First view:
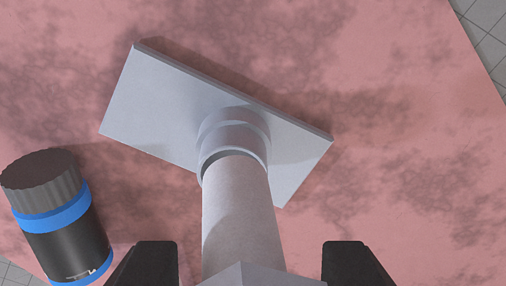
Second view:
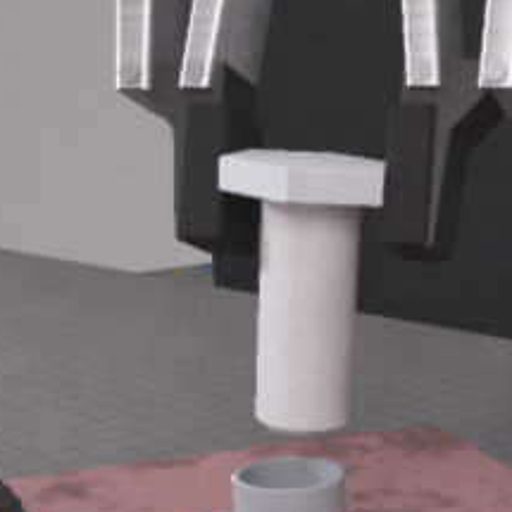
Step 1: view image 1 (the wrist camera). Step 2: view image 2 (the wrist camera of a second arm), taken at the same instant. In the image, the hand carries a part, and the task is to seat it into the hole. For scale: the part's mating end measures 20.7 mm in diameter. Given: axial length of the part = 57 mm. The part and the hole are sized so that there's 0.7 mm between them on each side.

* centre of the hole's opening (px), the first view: [232, 175]
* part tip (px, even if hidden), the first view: [234, 178]
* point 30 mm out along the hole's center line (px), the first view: [228, 239]
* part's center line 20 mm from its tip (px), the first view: [239, 221]
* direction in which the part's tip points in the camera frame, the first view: [-0.09, -0.53, 0.84]
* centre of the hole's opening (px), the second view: [289, 473]
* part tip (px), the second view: [302, 425]
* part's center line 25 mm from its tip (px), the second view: [307, 315]
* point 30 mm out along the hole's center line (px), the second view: [282, 339]
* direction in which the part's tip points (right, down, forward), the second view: [-0.08, 0.93, 0.37]
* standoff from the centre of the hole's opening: 9.4 mm
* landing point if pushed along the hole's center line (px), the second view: [304, 465]
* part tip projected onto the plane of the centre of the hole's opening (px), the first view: [235, 161]
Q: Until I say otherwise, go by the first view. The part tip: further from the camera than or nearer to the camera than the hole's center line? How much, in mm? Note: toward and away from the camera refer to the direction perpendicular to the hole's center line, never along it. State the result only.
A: 6.3 mm nearer
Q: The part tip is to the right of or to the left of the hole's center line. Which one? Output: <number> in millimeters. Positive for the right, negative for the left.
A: 0.9
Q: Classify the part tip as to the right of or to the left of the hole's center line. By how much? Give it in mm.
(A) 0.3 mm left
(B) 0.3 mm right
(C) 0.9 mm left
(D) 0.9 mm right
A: D
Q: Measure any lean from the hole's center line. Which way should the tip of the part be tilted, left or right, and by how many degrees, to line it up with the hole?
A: Right, 5 degrees
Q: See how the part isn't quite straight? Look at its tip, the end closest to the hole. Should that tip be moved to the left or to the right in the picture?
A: Right
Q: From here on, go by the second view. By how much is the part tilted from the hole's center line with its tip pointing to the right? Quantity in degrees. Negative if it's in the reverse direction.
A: -5
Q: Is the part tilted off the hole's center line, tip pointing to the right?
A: no
